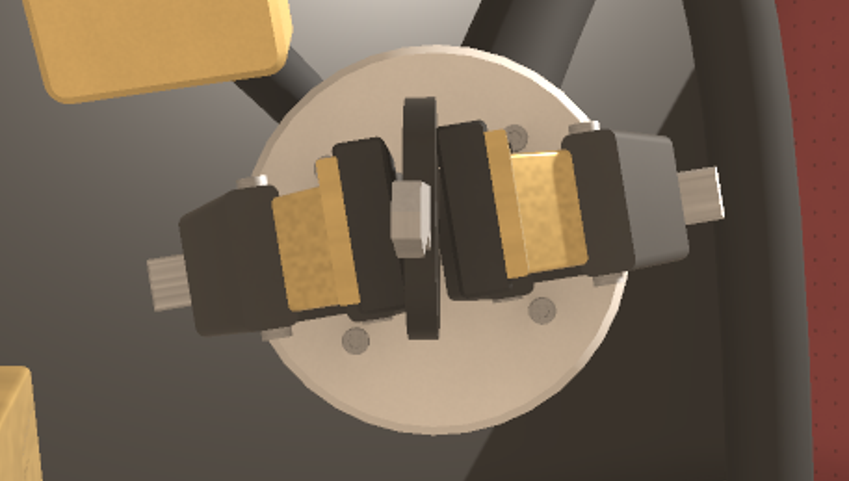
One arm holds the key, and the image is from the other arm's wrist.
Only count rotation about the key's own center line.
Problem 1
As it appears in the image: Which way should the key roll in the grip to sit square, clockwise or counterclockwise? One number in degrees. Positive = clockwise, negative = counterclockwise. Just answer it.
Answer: -9
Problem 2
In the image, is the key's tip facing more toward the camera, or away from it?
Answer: Toward
